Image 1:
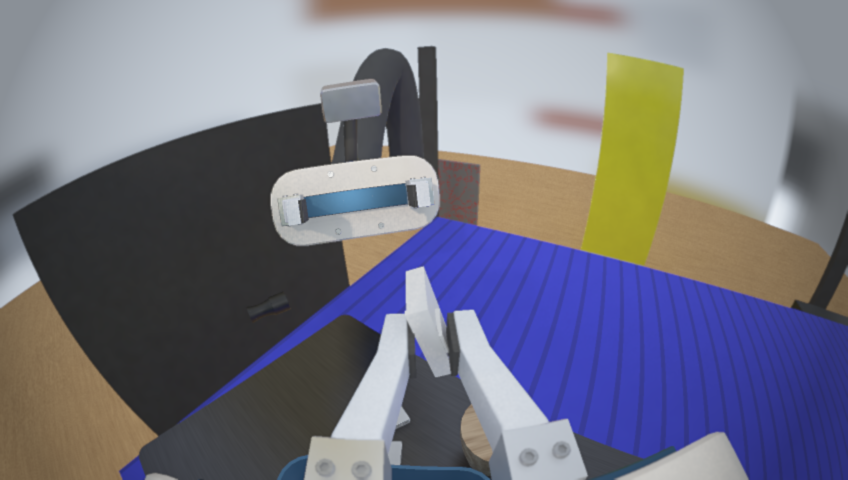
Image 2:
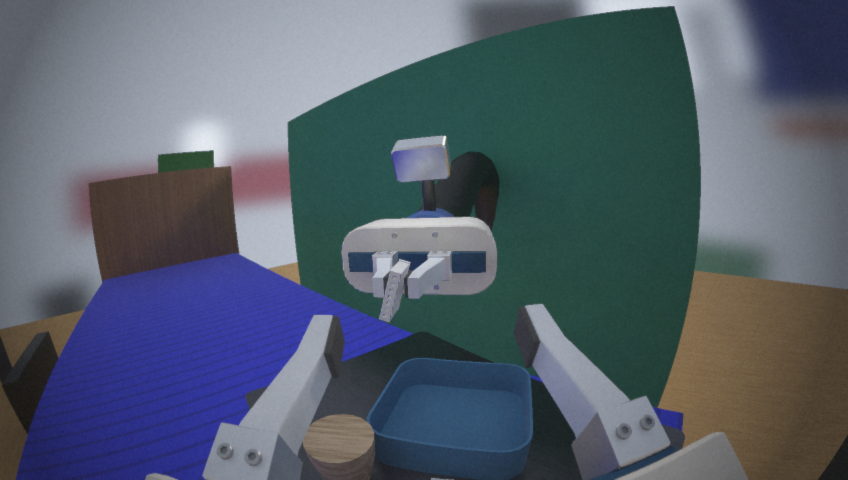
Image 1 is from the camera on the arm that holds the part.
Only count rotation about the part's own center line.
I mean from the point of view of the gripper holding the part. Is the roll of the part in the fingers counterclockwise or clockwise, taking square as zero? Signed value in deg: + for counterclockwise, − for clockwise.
17
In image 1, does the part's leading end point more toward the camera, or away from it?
away
